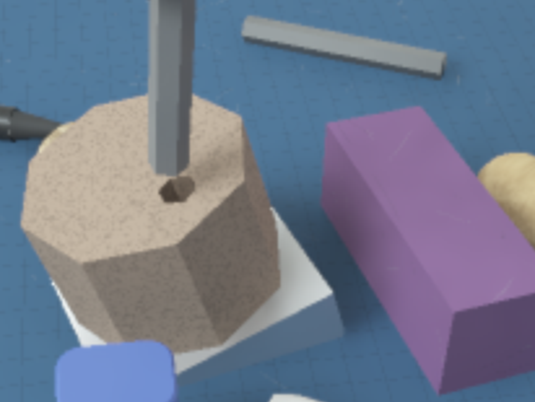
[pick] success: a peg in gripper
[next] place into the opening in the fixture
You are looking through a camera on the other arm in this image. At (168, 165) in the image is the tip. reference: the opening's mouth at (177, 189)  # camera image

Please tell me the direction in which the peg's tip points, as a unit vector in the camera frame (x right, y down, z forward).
[-0.10, 0.66, 0.74]
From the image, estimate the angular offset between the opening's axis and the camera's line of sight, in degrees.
48.8°
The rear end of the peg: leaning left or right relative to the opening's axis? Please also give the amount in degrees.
Right, 18.4°
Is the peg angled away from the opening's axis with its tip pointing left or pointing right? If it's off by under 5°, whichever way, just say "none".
Left
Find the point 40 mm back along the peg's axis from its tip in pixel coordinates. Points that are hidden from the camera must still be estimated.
(171, 35)
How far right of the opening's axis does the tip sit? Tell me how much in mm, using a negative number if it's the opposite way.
0.2
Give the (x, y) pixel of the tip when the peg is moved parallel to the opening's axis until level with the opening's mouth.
(178, 189)
